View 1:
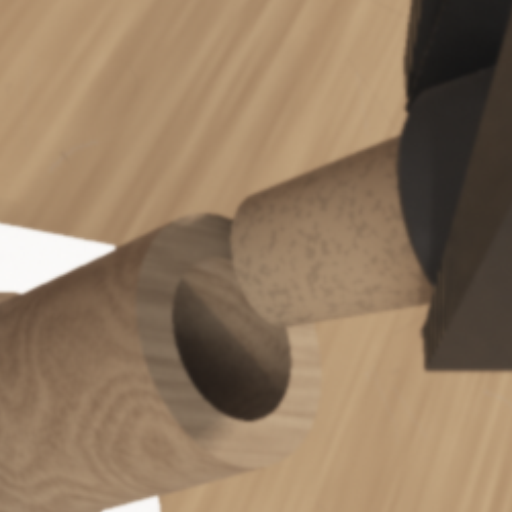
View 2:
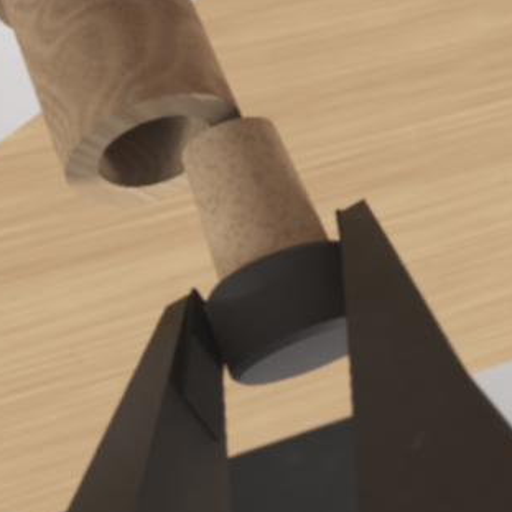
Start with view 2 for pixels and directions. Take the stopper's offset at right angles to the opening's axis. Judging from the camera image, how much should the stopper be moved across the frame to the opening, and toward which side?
10.3 mm toward the left

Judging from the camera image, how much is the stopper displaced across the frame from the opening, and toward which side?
10.3 mm toward the right

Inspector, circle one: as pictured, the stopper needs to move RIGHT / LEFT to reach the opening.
Left

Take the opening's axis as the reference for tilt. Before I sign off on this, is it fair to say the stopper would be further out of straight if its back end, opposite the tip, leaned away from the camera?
Yes

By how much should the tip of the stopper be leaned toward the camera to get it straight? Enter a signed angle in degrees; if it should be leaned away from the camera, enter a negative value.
-7°

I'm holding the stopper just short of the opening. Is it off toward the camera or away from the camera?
It's off away from the camera.

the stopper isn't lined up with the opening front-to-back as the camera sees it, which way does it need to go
forward, toward the camera
